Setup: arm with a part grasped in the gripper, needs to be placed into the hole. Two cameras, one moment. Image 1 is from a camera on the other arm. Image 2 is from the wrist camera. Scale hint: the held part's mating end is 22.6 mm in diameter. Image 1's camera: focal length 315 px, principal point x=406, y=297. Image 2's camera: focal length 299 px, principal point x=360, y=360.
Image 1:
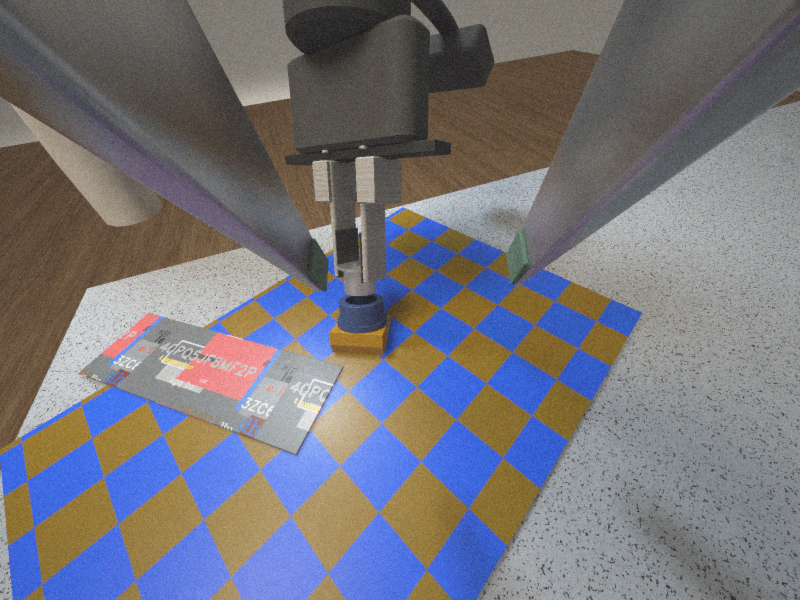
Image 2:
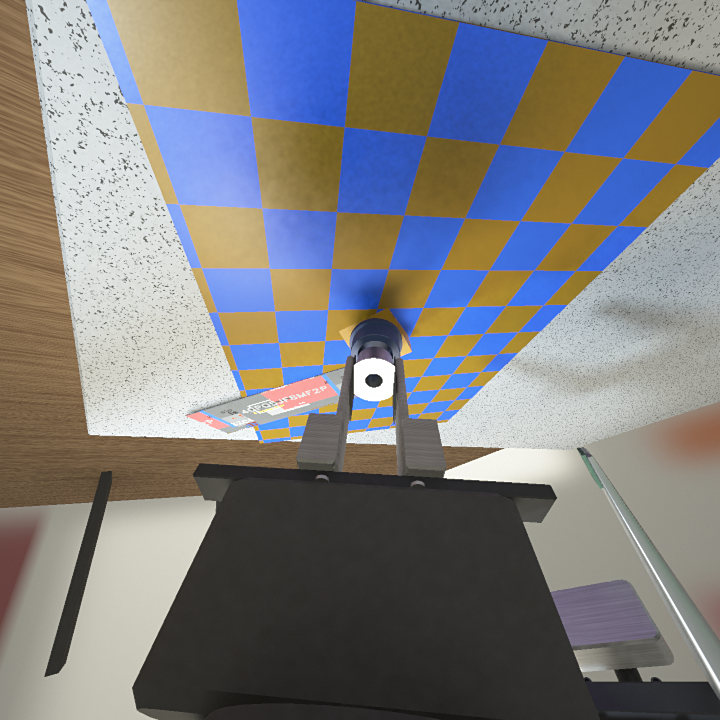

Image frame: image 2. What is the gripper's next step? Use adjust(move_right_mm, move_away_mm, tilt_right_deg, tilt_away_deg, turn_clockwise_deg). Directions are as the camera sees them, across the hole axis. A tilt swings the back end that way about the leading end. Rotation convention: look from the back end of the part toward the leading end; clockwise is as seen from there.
adjust(0.1, -0.1, 0, 0, 0)
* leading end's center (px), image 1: x=360, y=291
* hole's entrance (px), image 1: x=361, y=299
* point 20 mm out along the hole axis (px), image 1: x=359, y=272
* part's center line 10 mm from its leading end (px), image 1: x=359, y=277
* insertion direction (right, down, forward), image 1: [0.00, 0.95, 0.32]
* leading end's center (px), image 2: x=374, y=361
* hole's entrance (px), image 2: x=375, y=356
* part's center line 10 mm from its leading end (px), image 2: x=374, y=371
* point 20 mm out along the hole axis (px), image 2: x=374, y=374
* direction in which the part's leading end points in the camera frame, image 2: [0.06, -0.55, 0.83]
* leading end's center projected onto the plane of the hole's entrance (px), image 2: x=374, y=356
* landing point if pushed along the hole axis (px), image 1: x=360, y=299
